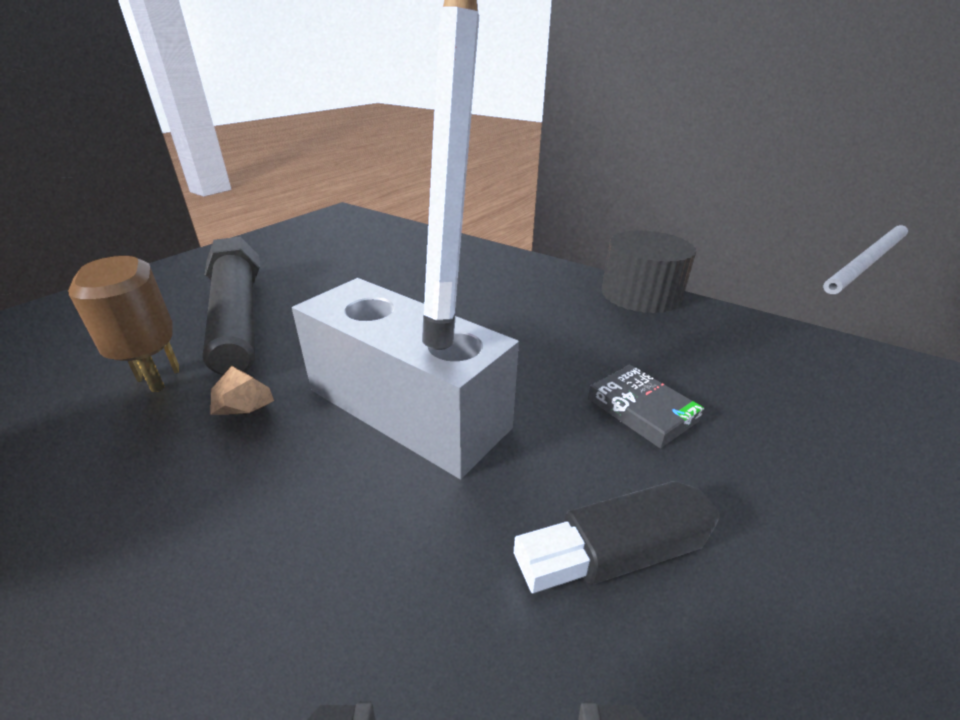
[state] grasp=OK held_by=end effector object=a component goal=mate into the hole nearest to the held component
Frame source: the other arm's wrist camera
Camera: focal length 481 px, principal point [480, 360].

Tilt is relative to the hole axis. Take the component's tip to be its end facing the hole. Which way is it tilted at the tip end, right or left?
left
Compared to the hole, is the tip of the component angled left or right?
Left.
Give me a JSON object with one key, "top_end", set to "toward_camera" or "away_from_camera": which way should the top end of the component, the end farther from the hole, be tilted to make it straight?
{"top_end": "toward_camera"}
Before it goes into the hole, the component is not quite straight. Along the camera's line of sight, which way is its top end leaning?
Away from the camera
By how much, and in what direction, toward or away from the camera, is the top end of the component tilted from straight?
7° away from the camera
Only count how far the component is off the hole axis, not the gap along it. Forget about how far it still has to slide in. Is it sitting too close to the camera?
Yes
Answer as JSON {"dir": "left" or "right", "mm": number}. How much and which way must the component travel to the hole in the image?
{"dir": "right", "mm": 5}
